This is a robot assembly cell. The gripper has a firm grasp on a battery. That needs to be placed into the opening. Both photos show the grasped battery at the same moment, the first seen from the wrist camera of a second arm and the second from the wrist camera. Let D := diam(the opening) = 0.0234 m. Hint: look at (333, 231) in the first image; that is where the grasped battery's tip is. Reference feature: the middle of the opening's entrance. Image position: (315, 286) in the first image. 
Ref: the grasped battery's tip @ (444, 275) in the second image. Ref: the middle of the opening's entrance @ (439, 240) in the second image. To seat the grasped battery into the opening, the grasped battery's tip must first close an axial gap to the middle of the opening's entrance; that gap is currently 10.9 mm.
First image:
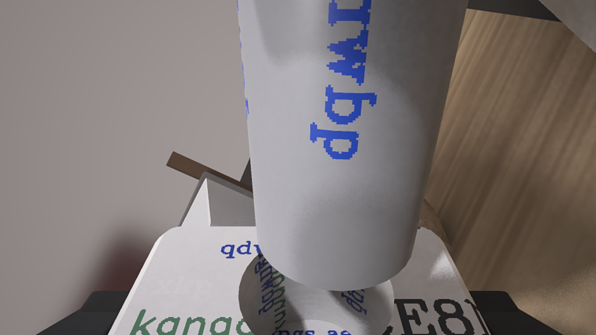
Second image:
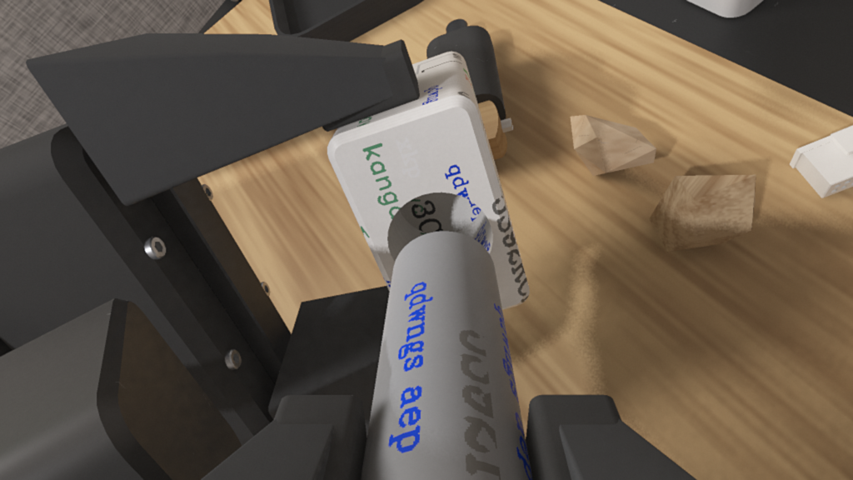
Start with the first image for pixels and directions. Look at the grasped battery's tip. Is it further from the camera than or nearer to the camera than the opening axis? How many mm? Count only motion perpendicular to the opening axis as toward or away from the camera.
0 mm
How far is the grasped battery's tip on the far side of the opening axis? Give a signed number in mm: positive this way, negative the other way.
0
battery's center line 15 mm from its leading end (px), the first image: (340, 131)
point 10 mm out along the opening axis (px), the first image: (317, 236)
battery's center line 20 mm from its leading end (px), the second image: (444, 339)
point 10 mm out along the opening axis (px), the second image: (439, 264)
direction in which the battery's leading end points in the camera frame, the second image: [0.02, -0.49, 0.87]
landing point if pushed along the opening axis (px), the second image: (443, 248)
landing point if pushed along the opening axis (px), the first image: (330, 285)
